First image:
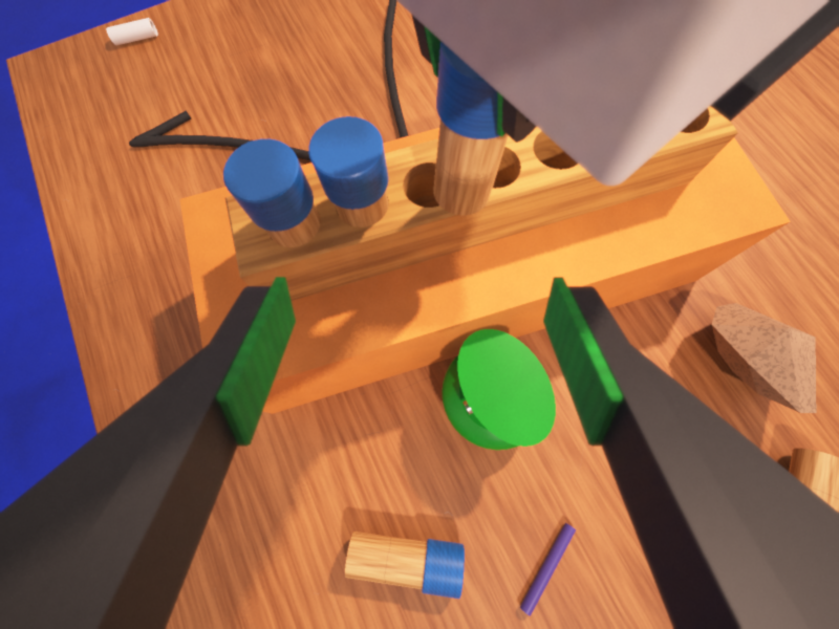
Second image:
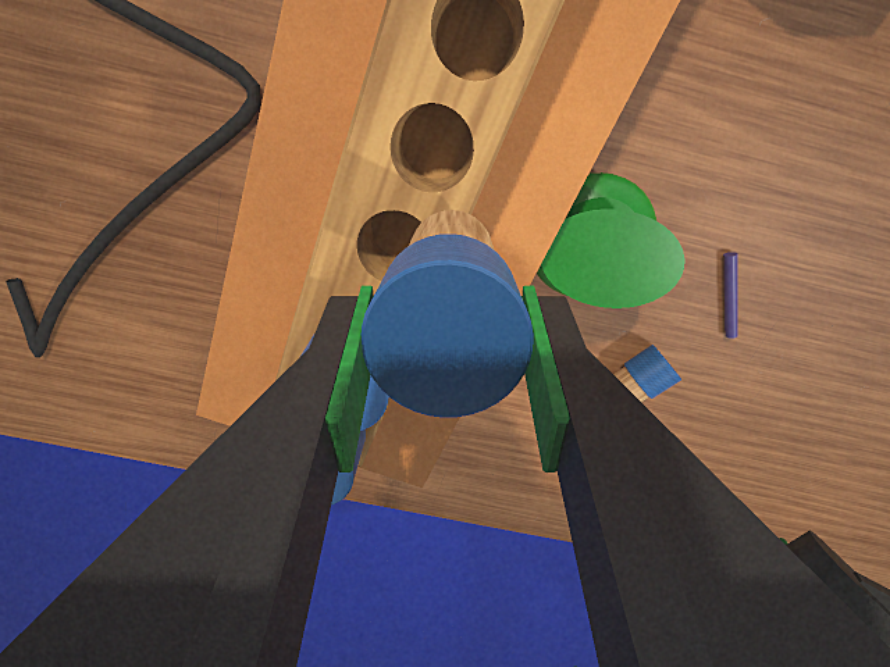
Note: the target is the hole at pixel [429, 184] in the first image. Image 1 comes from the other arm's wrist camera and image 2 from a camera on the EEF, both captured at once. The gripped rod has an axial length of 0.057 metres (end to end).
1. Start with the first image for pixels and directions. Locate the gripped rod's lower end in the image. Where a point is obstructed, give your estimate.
(461, 191)
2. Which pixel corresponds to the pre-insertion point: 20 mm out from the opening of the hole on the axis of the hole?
(428, 150)
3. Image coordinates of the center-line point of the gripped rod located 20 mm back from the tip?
(469, 152)
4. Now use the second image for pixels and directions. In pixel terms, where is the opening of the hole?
(394, 248)
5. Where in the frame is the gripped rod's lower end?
(451, 251)
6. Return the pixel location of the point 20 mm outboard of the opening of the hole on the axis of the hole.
(384, 272)
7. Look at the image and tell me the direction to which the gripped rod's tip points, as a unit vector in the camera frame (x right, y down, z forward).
[0.02, -0.38, 0.93]
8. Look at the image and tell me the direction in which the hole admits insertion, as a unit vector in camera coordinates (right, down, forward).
[0.02, -0.44, 0.90]
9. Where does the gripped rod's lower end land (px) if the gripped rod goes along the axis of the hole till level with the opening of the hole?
(452, 240)
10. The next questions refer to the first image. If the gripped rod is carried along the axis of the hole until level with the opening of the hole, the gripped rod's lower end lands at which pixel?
(459, 207)
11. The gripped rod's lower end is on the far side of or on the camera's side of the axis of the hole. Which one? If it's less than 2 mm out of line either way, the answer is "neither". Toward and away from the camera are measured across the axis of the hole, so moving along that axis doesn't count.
camera's side
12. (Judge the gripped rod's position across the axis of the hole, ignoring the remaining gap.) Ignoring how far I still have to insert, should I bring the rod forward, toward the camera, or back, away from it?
I should bring it back.
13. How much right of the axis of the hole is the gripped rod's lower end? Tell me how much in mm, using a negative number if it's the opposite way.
12.6
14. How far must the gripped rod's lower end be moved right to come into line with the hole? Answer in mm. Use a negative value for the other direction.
-12.6
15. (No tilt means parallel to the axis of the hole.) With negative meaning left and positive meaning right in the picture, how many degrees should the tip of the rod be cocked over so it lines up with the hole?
3°
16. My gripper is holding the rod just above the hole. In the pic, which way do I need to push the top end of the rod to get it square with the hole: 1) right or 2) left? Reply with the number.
2
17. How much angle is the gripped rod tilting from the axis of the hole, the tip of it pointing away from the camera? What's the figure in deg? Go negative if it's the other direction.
-2
